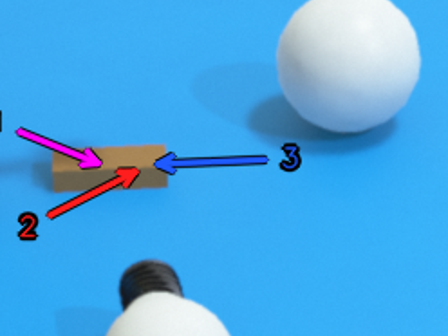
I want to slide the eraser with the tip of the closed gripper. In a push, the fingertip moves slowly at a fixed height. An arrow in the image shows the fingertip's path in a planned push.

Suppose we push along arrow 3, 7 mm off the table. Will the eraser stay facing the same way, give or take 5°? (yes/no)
yes
